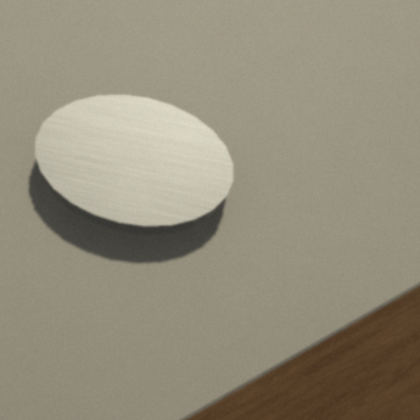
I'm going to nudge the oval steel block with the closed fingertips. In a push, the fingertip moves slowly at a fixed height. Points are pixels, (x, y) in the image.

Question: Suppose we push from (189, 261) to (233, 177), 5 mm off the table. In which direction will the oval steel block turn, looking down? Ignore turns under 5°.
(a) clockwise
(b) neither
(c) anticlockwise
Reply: c
